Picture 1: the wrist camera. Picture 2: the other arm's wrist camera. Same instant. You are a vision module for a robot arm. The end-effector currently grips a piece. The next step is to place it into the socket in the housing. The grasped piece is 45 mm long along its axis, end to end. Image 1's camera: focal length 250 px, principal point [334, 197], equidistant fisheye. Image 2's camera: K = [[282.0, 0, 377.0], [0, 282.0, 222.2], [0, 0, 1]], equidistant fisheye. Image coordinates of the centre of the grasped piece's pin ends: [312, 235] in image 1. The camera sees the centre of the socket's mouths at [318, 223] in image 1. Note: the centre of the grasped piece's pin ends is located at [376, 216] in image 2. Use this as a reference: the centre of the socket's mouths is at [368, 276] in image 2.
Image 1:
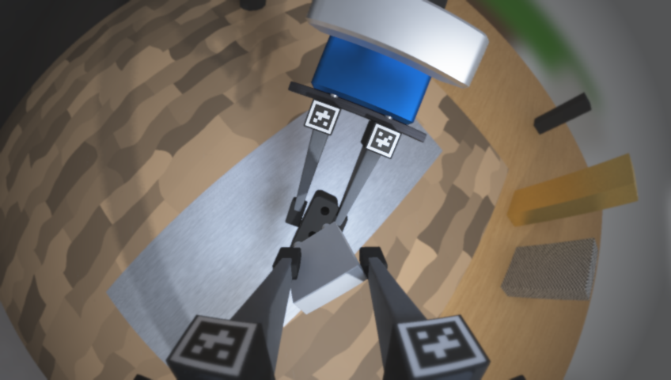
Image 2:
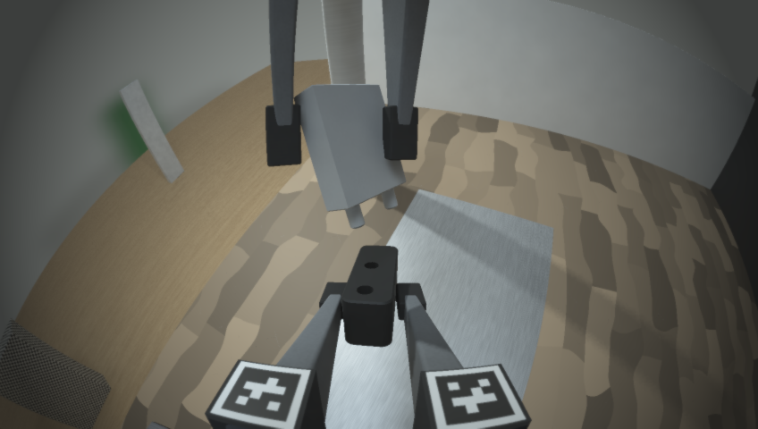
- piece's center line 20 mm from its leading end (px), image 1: [318, 256]
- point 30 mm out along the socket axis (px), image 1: [316, 242]
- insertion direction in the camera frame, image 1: [-0.02, -0.24, 0.97]
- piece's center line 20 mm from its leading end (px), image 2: [359, 160]
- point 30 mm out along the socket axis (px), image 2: [367, 198]
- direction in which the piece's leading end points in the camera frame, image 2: [0.27, 0.93, 0.24]
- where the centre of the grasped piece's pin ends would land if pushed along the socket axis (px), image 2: [376, 276]
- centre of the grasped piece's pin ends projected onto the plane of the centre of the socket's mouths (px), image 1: [314, 221]
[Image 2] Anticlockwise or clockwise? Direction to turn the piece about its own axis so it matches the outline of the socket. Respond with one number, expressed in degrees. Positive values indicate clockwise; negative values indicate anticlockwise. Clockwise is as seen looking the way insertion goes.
-33
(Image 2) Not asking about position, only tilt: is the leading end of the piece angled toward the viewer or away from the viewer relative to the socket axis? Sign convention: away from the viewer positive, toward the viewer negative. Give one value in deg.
-4
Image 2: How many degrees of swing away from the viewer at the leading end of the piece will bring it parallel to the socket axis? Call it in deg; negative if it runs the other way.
4
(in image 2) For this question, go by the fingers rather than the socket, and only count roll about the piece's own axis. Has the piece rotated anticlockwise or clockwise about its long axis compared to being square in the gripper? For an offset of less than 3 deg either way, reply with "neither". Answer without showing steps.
anticlockwise
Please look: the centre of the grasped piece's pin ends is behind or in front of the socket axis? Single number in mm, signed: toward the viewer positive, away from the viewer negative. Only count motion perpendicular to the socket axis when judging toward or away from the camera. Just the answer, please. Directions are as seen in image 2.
0
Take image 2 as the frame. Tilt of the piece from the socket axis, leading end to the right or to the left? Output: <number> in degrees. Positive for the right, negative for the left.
15
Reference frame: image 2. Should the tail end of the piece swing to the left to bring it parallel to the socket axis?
no
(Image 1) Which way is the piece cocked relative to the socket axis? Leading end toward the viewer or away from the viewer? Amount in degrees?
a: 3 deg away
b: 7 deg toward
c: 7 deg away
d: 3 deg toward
b
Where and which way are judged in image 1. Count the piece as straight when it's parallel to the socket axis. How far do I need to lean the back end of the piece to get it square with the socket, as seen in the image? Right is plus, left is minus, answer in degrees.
-14°
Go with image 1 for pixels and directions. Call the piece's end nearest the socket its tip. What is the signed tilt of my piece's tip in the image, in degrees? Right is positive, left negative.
-14°
